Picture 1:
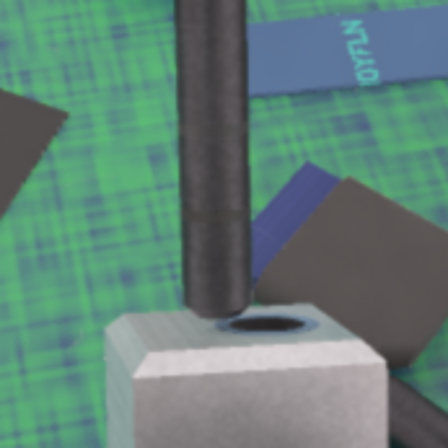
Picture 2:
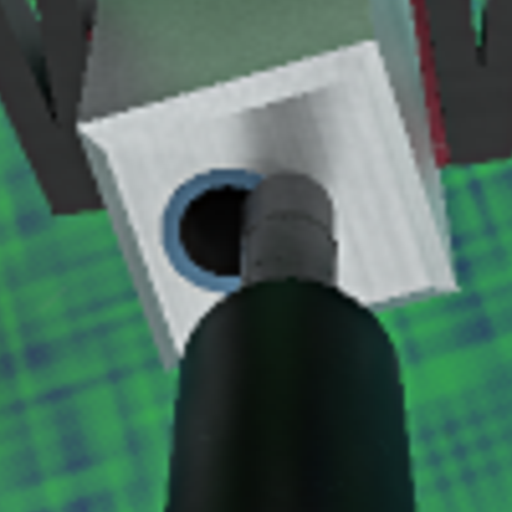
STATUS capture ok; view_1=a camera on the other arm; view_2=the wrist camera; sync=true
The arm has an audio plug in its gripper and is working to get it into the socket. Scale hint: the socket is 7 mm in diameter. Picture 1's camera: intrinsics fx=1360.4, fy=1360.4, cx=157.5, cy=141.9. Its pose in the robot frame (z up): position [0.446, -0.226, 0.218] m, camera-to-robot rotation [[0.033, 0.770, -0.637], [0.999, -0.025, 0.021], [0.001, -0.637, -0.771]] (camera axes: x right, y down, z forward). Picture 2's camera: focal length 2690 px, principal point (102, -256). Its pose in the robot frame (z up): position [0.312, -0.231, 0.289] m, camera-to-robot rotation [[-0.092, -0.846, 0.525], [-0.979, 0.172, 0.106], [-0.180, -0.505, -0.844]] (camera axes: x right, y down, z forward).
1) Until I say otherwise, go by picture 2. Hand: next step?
Swing the audio plug's back end 6 degrees away from the camera, pivoting on its tip. Move the audio plug 4.2 mm left and 2.3 mm away from the camera. Then push it straight in.
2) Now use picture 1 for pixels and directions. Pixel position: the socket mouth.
(266, 324)
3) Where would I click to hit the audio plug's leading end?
(218, 312)
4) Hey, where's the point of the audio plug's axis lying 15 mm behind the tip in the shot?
(213, 148)
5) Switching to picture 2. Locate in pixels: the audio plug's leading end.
(288, 211)
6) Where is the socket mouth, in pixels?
(228, 231)
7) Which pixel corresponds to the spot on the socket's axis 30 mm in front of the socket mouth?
(221, 452)
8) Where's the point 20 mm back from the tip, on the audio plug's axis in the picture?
(289, 320)
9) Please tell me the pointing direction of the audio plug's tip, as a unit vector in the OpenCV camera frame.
[0.07, -0.16, 0.98]
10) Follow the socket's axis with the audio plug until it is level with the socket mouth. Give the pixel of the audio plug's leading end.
(288, 202)
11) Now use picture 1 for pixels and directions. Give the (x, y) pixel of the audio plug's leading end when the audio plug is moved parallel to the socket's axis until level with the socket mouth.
(218, 329)
